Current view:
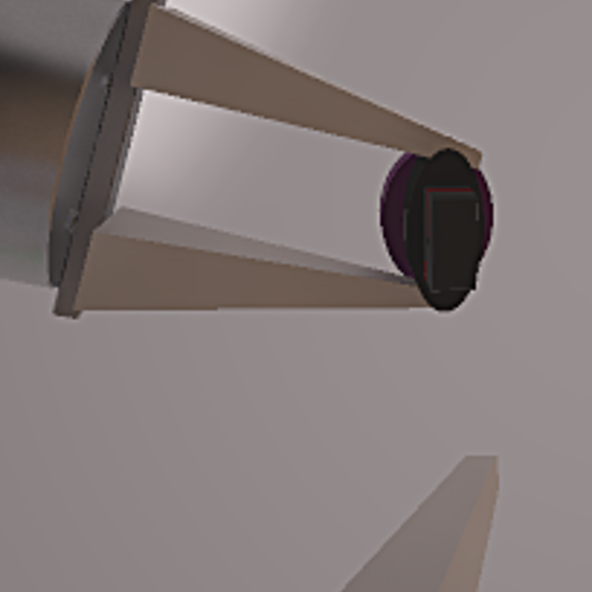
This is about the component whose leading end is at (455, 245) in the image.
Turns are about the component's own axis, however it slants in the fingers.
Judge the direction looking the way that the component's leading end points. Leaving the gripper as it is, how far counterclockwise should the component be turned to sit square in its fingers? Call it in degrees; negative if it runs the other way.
+14
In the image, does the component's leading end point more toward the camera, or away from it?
toward
